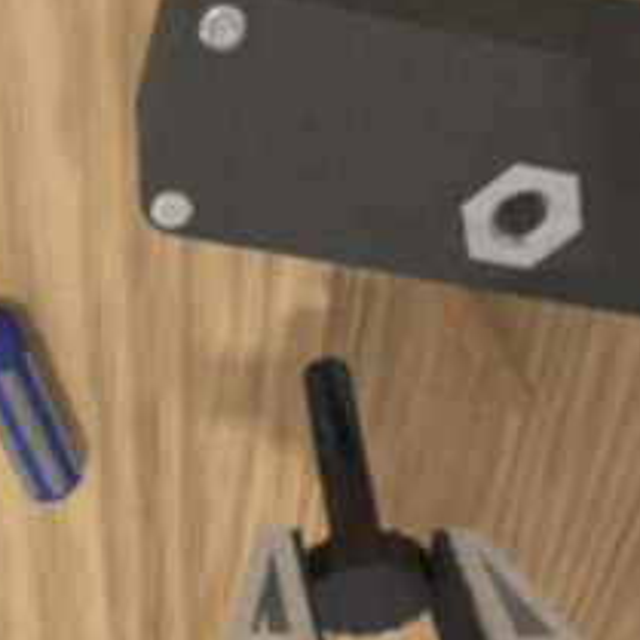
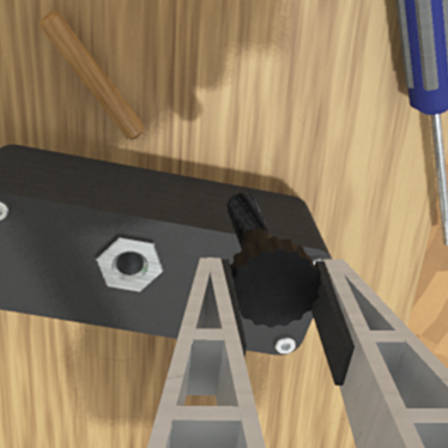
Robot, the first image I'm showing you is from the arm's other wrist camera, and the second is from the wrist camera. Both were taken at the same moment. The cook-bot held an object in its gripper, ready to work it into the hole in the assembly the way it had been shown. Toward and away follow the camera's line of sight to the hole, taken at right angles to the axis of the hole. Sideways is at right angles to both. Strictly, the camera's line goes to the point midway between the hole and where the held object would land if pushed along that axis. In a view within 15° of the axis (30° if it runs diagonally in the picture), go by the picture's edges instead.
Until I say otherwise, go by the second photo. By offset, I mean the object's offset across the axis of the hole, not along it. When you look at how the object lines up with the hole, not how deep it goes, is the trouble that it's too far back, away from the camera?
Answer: No
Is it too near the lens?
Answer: Yes
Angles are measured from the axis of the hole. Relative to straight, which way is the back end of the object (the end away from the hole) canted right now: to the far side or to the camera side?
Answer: Camera side
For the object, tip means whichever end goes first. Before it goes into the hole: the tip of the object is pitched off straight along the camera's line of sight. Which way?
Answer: Away from the lens
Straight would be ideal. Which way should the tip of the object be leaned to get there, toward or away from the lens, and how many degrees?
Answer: Toward the lens, 6.7°
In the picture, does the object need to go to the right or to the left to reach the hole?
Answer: It needs to go to the left.
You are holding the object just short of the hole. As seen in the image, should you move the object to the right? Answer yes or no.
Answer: No
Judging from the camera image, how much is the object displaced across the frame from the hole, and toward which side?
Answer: 33 mm toward the right
